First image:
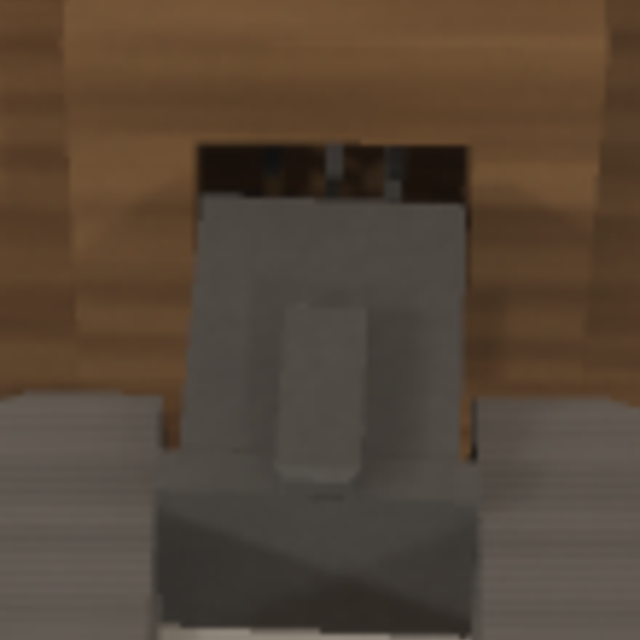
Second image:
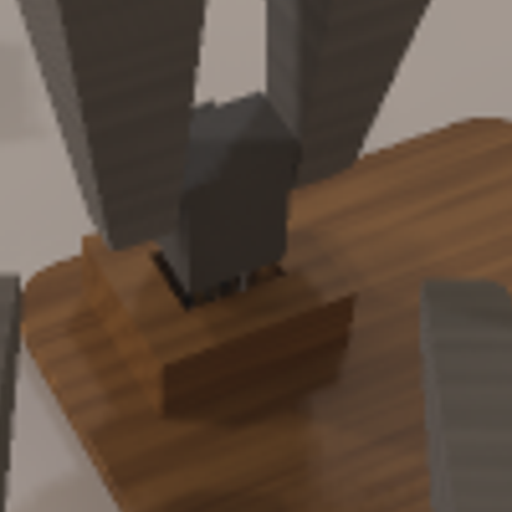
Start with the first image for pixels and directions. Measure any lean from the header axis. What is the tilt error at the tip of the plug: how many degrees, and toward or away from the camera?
2.5° toward the camera

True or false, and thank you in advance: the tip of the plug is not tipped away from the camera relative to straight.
True

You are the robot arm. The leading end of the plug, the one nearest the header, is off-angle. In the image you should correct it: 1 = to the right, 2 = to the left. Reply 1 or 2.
2

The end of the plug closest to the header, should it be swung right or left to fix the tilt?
It should be swung left.
